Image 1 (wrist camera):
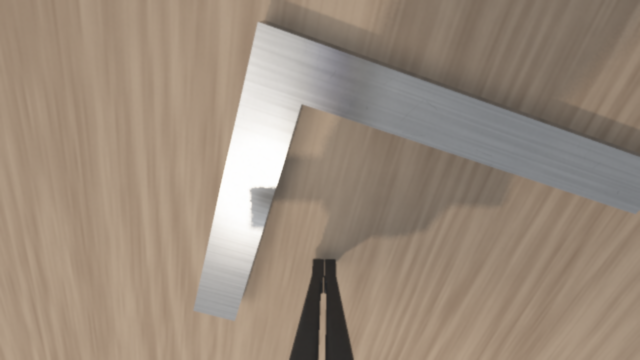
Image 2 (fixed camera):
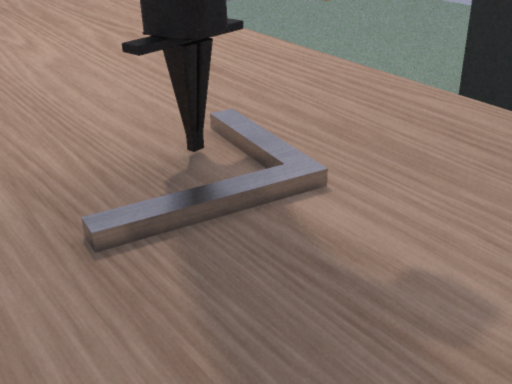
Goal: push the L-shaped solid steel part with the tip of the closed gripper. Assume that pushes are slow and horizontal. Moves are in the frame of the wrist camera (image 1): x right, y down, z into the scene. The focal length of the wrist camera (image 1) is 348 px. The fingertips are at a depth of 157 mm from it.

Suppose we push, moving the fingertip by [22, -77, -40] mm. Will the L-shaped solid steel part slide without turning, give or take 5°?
Yes.

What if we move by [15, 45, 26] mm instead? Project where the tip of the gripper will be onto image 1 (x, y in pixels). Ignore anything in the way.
[352, 338]

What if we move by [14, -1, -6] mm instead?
[357, 264]
